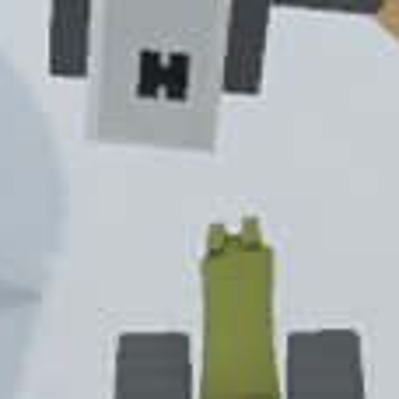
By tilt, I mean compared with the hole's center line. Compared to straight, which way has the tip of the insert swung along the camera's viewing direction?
Away from the camera
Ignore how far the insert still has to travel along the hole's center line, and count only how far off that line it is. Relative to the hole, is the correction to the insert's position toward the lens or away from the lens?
Toward the lens
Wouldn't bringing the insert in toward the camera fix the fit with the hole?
Yes
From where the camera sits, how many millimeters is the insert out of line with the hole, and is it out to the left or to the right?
10.4 mm, to the right
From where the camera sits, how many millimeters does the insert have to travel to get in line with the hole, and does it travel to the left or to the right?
10.4 mm, to the left
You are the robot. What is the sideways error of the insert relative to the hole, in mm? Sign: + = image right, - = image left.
+10.4 mm
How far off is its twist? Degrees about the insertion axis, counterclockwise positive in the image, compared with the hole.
+17
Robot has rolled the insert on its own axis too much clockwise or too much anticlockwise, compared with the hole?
anticlockwise
